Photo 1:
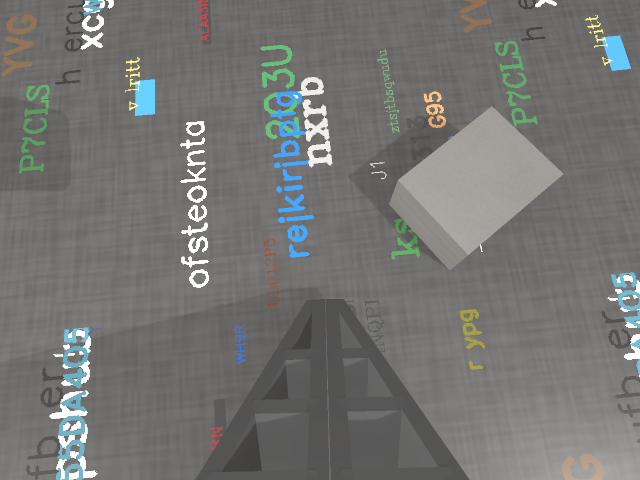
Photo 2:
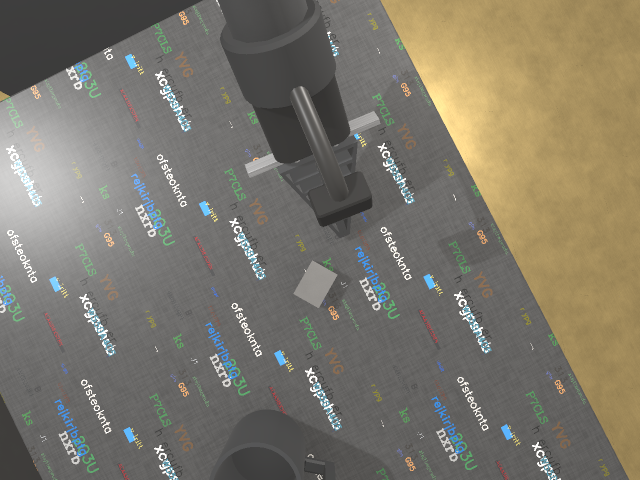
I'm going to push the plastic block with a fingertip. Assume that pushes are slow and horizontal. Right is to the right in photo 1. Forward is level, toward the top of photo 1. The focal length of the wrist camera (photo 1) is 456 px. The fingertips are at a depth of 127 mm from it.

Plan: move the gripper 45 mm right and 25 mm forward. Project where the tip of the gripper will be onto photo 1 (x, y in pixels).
(478, 223)

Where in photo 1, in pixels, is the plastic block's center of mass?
(470, 190)

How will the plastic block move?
It slides, and turns counterclockwise by about 30° (seen from above).

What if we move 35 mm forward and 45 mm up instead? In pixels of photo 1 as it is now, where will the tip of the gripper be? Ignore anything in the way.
(324, 110)

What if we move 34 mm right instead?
(449, 310)

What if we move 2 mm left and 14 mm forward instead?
(317, 260)

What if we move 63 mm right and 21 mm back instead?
(564, 391)
